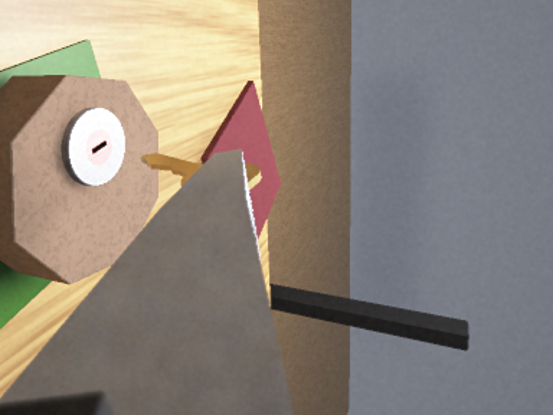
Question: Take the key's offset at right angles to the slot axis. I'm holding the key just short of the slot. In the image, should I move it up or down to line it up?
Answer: up

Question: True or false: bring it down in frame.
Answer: False

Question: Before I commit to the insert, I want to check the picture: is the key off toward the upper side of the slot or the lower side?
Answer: It's off toward the lower side in the picture.

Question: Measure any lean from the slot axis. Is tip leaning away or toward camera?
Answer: away

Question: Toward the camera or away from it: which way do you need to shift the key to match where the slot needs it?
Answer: Toward

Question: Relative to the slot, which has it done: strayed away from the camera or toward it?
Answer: away

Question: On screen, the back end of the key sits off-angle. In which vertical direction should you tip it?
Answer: Up
